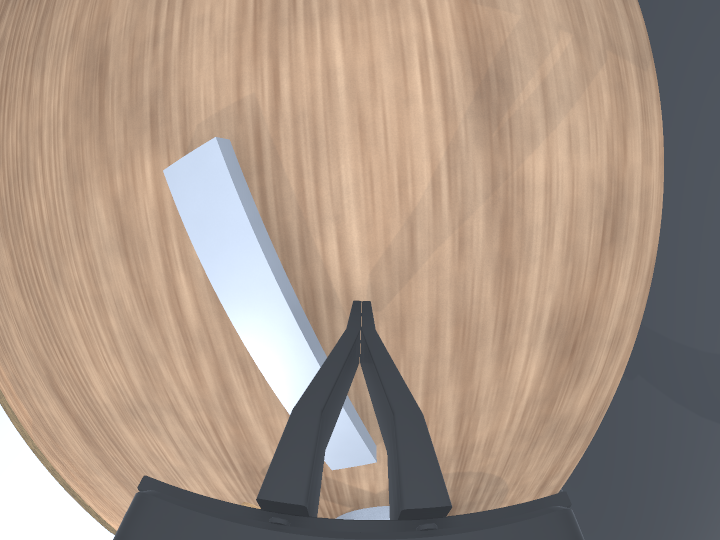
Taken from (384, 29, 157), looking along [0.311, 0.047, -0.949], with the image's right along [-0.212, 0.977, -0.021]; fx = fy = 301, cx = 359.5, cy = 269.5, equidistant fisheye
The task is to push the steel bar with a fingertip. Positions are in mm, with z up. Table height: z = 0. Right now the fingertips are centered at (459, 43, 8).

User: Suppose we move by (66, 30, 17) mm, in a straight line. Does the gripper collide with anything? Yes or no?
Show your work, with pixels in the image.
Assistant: Path of the gripper's tip: (361, 317) to (385, 428)
Height above the table: 8 mm to 26 mm
Nothing is in the way.
Answer: No

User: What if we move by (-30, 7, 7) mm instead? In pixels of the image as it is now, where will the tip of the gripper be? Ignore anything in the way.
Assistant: (387, 273)
